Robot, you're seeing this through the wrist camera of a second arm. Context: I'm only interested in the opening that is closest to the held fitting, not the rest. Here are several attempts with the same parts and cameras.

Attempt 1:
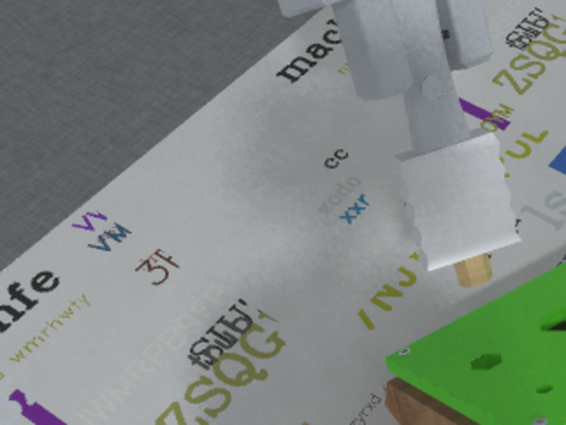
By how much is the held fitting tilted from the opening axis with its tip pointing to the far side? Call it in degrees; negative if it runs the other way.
-4

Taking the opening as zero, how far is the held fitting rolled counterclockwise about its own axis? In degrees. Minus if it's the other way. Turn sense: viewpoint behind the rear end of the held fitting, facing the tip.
-19

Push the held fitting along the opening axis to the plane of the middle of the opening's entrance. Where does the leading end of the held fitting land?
(496, 359)

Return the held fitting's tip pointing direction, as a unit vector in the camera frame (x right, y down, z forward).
[0.28, 0.87, 0.40]

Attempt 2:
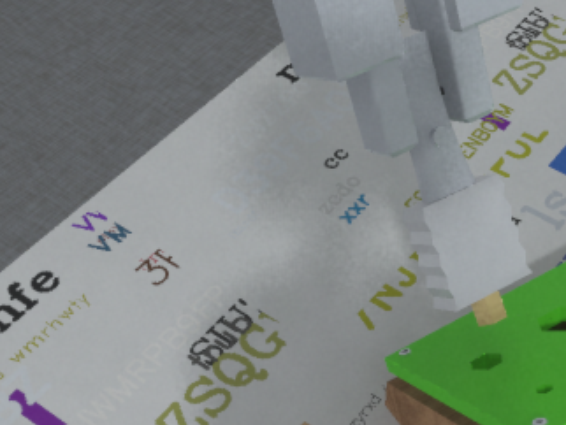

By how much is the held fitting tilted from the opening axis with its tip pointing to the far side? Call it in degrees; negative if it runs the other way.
-9

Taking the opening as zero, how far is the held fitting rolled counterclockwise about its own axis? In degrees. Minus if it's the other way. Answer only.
0

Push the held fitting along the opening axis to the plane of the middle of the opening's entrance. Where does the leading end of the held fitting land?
(500, 352)

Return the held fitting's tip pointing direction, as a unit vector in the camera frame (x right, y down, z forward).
[0.35, 0.88, 0.32]

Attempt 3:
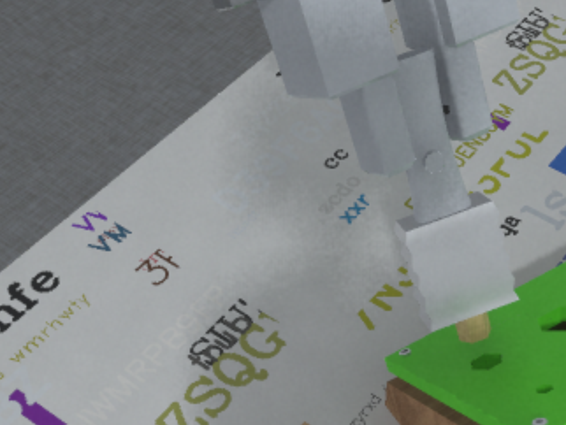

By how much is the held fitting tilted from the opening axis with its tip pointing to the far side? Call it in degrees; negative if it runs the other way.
0

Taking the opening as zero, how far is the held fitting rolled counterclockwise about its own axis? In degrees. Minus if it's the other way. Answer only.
-17

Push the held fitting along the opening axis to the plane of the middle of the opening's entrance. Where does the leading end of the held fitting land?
(481, 359)

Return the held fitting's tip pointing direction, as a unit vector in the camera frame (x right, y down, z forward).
[0.29, 0.83, 0.47]

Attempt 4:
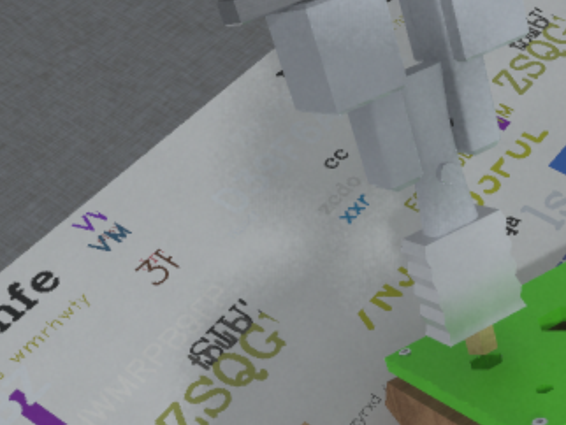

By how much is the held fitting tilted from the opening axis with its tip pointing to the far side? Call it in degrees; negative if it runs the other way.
0

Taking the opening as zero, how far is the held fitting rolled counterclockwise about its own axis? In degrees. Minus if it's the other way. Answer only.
0

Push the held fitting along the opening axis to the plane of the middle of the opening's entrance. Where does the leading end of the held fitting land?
(486, 361)

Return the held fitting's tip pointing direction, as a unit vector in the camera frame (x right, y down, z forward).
[0.29, 0.83, 0.47]
